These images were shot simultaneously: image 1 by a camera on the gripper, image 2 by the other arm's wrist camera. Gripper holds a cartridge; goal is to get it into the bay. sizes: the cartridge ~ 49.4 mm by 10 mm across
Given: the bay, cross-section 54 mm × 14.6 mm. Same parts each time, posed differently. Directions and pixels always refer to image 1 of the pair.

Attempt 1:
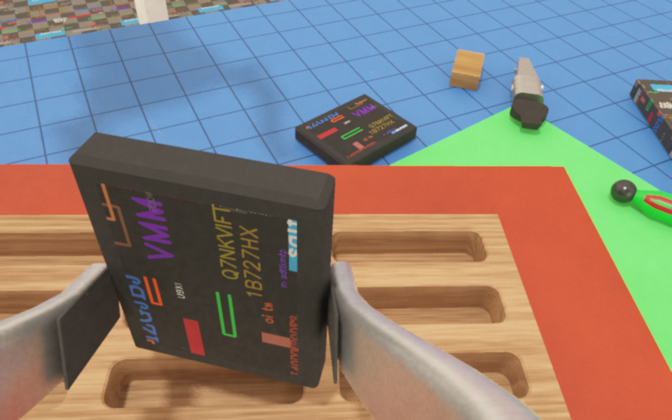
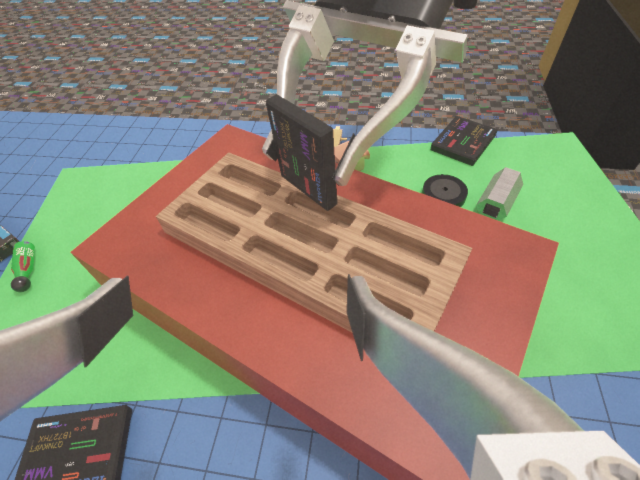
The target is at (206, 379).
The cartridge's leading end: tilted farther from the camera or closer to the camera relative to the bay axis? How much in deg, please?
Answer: Closer, 2 degrees

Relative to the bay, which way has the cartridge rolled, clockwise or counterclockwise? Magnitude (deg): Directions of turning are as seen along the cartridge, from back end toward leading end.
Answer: Clockwise, 16 degrees

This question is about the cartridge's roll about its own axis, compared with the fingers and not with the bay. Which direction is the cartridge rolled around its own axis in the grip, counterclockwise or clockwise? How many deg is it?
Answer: Clockwise, 16 degrees

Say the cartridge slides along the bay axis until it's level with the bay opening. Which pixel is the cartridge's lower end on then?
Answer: (234, 379)

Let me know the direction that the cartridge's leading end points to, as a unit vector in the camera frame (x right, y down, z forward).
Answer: [-0.04, 0.74, 0.68]

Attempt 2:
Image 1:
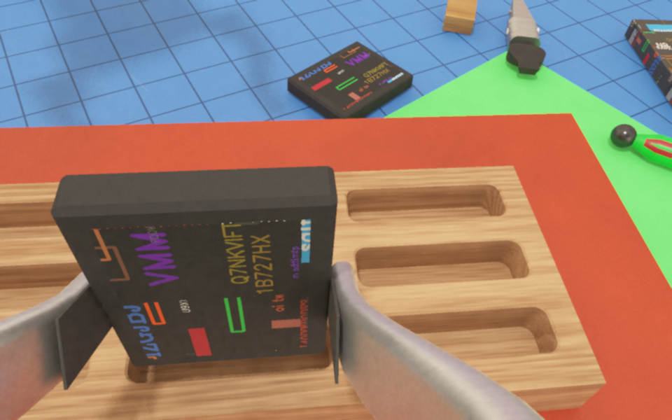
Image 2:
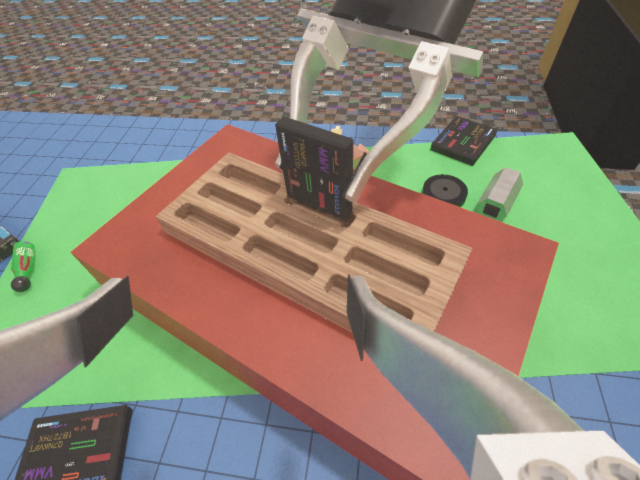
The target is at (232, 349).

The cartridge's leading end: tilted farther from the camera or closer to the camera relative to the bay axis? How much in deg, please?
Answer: 0 degrees

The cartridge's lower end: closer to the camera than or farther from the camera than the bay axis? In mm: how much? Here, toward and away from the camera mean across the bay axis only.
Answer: 0 mm

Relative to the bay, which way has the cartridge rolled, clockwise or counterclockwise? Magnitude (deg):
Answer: 0 degrees

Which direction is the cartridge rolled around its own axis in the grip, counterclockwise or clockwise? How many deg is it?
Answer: Counterclockwise, 3 degrees

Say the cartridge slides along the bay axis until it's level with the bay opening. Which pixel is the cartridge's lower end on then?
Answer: (232, 349)

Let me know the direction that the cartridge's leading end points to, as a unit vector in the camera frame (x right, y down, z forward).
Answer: [-0.05, 0.64, 0.77]

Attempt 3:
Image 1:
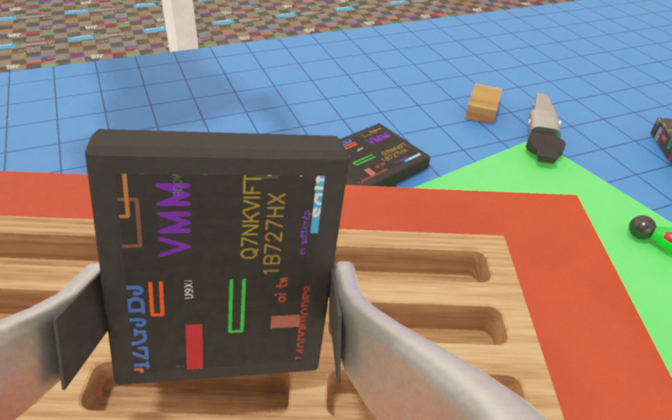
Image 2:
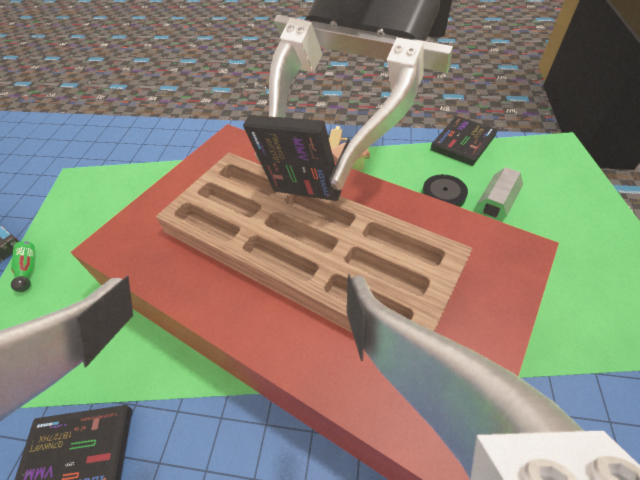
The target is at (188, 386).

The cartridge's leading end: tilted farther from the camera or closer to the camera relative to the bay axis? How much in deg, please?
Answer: Closer, 7 degrees

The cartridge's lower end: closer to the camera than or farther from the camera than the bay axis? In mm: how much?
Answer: Closer, 4 mm

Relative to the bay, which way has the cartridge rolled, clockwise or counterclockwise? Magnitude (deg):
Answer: Counterclockwise, 11 degrees

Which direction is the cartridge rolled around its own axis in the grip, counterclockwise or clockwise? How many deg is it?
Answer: Counterclockwise, 8 degrees

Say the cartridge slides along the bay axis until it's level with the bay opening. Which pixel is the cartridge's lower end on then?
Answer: (223, 389)

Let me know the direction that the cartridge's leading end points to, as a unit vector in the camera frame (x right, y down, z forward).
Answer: [-0.12, 0.85, 0.52]
